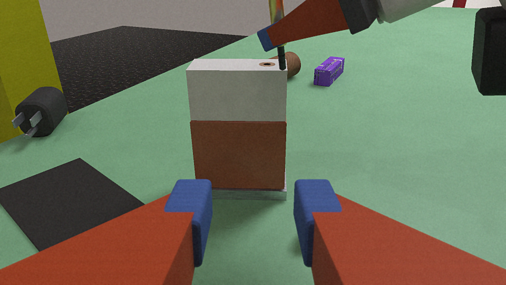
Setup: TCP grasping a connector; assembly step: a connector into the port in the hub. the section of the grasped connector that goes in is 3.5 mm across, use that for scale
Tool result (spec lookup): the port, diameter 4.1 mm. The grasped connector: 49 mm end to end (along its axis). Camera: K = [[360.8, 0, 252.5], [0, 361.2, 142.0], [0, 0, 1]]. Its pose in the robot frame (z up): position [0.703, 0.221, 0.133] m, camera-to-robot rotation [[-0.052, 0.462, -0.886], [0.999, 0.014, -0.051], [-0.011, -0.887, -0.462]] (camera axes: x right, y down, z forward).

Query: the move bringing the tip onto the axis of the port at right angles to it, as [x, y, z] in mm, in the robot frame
[-14.9, -8.1, 0.0]
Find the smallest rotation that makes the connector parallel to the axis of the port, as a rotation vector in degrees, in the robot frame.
[-7, -15, 0]
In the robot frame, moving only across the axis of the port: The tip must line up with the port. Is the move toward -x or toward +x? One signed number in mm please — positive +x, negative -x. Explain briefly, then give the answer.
Move to the right ≈ -8.2 mm, along [0.01, 1.00, 0.00]
Move further from the camera ≈ 14.8 mm, along [-1.00, 0.01, 0.00]
x: -8.2 × 0.01 + 14.8 × -1.0 = -14.9 mm
Answer: -14.9
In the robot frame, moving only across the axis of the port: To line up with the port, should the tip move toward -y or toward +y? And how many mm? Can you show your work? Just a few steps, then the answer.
Move to the right ≈ -8.2 mm, along [0.01, 1.00, 0.00]
Move further from the camera ≈ 14.8 mm, along [-1.00, 0.01, 0.00]
y: -8.2 × 1.0 + 14.8 × 0.01 = -8.1 mm
Answer: 8.1 mm -y
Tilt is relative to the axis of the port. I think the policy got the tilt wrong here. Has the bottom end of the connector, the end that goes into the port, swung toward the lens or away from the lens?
away
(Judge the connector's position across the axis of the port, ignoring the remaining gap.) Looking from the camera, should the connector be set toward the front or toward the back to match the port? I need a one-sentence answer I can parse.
It should be set toward the back.
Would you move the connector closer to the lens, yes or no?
No
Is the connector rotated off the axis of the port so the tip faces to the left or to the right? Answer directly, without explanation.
Right
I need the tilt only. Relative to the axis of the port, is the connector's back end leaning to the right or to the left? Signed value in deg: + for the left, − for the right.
7
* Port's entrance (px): (267, 64)
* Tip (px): (282, 69)
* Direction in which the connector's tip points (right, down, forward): [0.14, 0.73, 0.66]
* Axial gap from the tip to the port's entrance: 1.7 mm
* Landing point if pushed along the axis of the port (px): (282, 72)
